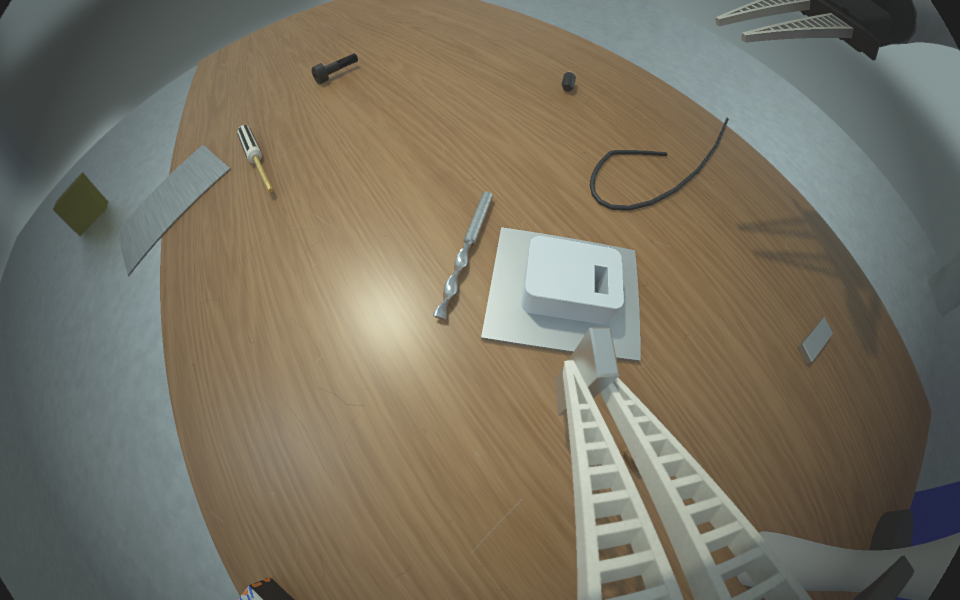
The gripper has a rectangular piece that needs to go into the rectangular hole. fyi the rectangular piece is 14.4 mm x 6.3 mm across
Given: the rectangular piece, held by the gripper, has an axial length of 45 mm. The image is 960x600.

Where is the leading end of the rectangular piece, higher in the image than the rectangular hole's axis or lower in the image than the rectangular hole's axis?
lower
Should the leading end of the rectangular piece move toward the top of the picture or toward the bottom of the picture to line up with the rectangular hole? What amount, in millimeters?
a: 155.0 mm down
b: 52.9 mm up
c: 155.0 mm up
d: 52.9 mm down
b
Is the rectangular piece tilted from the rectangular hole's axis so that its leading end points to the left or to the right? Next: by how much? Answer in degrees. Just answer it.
left, 1 deg
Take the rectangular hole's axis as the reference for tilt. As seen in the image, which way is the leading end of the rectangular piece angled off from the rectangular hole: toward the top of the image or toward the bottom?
bottom
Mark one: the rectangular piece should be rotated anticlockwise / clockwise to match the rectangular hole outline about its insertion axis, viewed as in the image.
clockwise
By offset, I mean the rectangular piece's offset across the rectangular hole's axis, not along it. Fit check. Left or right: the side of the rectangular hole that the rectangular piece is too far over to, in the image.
Left
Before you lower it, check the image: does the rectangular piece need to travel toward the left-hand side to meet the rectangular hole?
No
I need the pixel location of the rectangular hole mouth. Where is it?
(601, 279)
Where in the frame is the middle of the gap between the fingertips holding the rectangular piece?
(581, 366)
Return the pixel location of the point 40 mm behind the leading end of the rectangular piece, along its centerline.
(598, 358)
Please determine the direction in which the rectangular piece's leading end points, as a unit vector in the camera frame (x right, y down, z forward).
[0.00, 0.53, 0.85]
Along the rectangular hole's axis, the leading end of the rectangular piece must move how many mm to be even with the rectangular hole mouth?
1.6 mm
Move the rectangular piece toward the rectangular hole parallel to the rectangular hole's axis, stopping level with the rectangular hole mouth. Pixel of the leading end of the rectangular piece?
(563, 398)
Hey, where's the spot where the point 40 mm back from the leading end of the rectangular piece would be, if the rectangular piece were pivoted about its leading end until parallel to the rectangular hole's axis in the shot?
(597, 368)
